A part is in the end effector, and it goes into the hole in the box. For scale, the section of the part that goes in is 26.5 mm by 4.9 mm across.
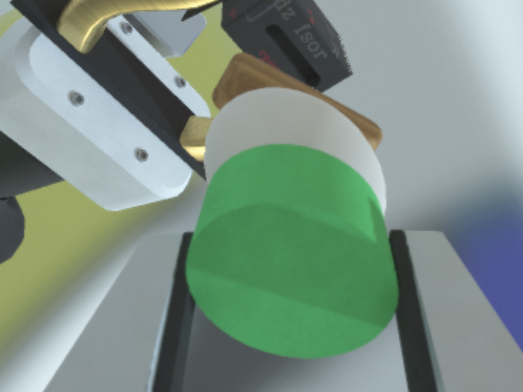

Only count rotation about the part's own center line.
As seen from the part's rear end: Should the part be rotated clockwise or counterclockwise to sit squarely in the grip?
Counterclockwise
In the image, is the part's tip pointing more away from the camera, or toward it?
Away
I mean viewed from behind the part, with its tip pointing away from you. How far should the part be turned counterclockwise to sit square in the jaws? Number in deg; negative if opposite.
30
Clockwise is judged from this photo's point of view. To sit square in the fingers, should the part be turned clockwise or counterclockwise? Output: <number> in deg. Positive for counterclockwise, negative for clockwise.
30
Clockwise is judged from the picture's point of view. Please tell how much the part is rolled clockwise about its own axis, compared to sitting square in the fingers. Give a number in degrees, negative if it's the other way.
30
